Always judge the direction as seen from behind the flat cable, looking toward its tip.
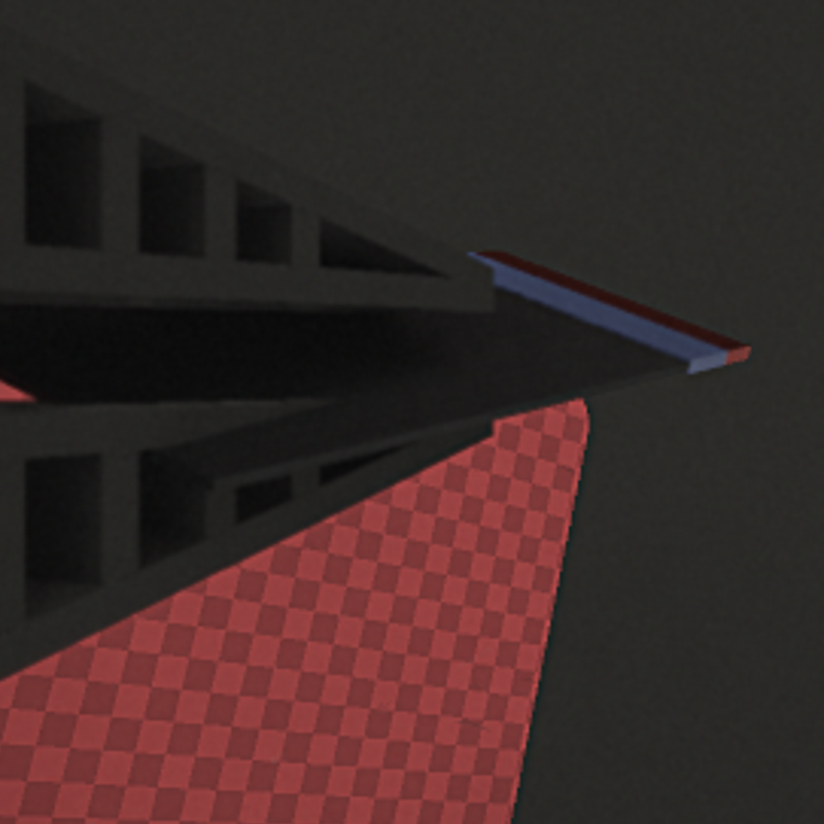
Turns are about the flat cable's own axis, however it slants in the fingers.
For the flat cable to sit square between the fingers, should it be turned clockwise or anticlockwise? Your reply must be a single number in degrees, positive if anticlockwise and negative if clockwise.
+19

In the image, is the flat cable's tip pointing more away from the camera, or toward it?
away
